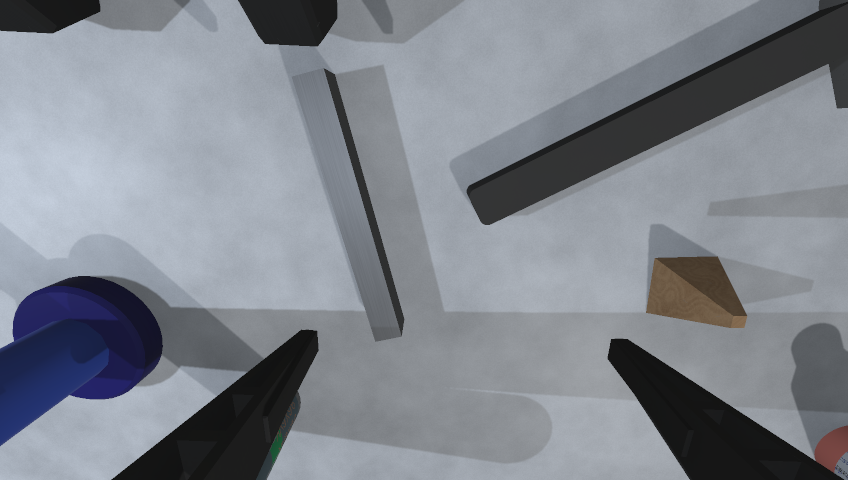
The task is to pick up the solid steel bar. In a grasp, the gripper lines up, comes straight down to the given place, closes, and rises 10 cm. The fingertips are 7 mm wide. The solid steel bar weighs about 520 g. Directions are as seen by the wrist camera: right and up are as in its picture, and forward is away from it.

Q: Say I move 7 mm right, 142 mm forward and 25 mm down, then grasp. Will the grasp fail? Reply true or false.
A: true
